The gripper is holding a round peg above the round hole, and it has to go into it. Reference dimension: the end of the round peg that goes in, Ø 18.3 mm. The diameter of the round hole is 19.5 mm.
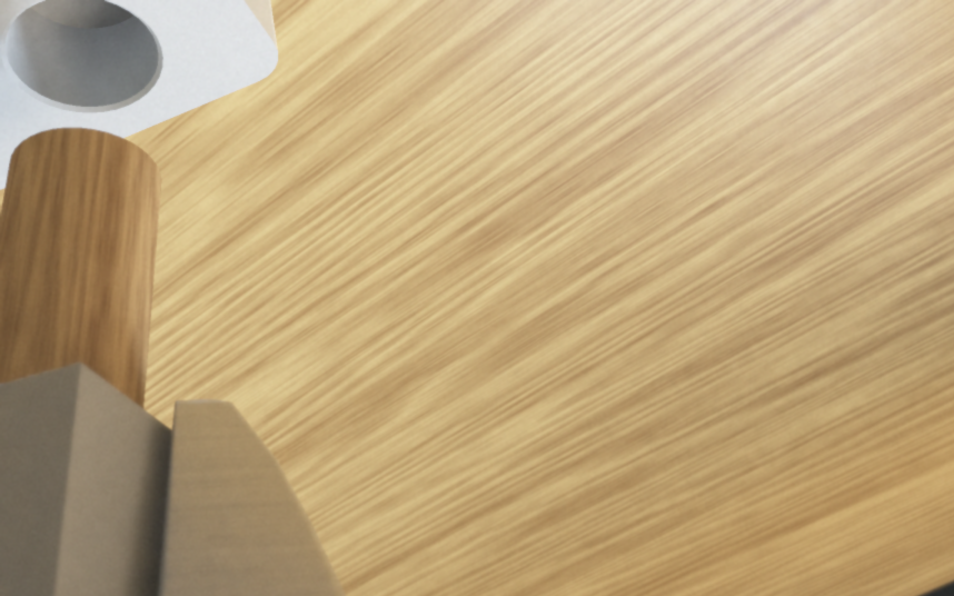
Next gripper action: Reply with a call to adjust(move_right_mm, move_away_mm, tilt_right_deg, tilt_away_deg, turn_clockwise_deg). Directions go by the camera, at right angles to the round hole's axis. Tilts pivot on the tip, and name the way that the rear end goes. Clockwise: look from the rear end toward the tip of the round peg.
adjust(-0.2, -2.2, 6, -4, 0)
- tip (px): x=86, y=175
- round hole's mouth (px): x=83, y=57
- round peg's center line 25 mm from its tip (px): x=66, y=341
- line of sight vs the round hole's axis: 41 degrees
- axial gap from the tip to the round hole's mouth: 20 mm
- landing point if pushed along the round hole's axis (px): x=85, y=69
